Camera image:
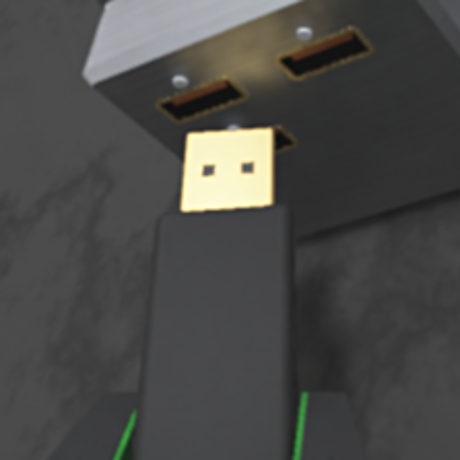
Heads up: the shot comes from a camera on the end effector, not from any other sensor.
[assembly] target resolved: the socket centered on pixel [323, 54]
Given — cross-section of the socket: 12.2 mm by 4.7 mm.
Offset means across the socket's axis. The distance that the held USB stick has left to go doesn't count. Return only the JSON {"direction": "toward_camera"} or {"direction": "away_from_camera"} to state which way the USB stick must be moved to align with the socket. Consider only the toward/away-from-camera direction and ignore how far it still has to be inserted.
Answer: {"direction": "toward_camera"}

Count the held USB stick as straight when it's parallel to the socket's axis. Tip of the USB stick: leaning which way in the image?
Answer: Left

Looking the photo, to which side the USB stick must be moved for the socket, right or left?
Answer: Right

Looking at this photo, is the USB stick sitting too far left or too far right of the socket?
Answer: It's sitting too far left.

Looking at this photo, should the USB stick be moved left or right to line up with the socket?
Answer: It should be moved right.

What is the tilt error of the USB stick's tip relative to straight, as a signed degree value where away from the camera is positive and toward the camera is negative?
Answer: -6.9°

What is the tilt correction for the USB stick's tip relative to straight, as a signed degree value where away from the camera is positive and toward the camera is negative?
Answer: +6.9°

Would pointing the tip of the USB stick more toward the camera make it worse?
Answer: Yes

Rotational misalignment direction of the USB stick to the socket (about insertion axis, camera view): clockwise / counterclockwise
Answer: clockwise

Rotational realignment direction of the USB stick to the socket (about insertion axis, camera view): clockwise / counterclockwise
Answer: counterclockwise
